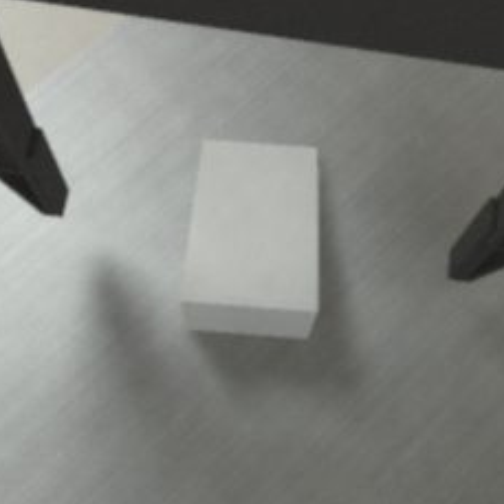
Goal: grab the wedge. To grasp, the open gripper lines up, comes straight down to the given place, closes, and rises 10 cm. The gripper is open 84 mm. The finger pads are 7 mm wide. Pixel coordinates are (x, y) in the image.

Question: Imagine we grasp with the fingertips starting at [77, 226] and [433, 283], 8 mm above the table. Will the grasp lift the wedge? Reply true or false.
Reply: true
